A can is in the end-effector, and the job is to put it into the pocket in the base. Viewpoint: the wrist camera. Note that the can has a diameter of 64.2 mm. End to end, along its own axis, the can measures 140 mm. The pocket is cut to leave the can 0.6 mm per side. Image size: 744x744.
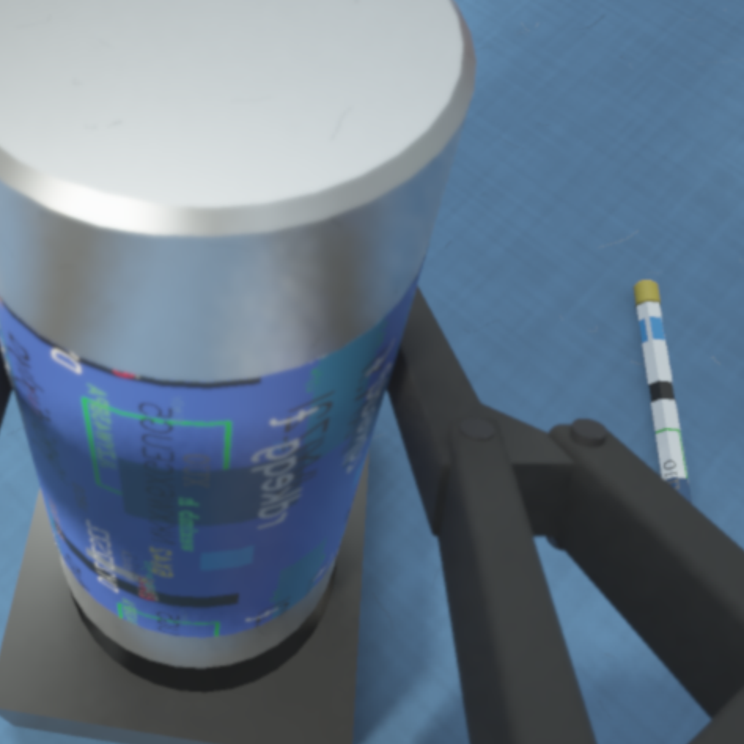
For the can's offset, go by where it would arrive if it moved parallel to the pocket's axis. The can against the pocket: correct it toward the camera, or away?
toward the camera

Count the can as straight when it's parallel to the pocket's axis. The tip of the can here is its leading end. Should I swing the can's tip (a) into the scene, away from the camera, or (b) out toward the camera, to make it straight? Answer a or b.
a

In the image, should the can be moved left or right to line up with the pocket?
Right

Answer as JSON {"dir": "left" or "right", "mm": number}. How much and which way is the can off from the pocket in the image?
{"dir": "left", "mm": 0.8}
